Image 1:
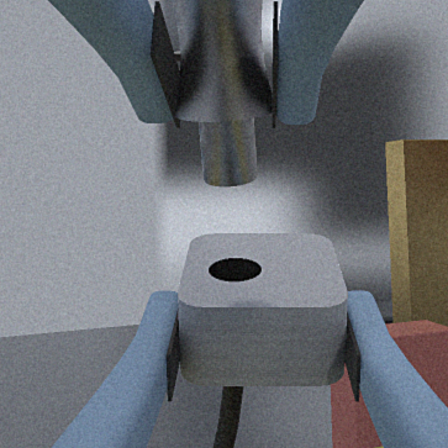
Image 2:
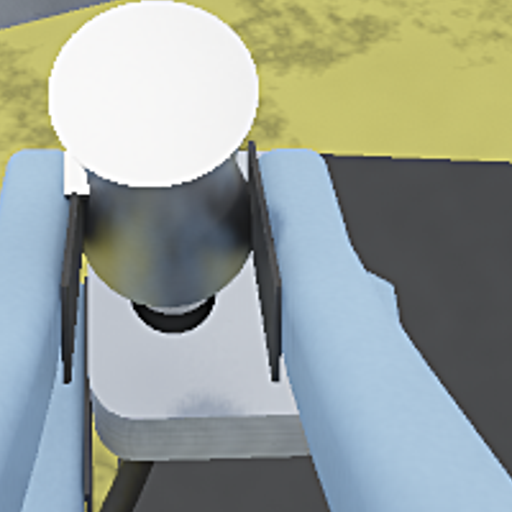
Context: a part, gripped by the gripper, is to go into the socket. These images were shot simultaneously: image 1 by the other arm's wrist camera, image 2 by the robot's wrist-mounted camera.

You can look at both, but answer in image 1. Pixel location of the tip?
(230, 178)
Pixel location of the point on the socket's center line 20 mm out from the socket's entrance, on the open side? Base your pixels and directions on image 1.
(234, 178)
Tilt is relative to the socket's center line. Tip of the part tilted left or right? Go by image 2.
Right
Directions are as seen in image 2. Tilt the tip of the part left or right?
Left
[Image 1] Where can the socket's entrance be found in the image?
(235, 269)
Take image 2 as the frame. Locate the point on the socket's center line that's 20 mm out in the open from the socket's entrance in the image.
(174, 221)
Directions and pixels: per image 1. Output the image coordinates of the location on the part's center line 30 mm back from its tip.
(218, 17)
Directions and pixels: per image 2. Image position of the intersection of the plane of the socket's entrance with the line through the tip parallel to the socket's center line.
(171, 342)
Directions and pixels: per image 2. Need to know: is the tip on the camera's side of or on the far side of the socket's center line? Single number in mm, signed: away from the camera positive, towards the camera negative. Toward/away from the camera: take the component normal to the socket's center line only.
-6.6
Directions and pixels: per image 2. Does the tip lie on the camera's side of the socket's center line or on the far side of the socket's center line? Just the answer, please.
camera's side
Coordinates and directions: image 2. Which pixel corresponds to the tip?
(173, 269)
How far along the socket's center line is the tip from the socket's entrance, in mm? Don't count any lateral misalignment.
22.1 mm
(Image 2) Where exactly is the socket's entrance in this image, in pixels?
(172, 289)
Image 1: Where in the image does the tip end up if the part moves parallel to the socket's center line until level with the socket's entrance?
(231, 284)
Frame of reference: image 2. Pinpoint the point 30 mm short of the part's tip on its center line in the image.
(158, 138)
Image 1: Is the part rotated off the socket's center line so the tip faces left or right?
right
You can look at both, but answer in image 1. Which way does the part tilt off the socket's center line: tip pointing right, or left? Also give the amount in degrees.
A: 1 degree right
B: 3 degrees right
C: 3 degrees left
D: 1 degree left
B
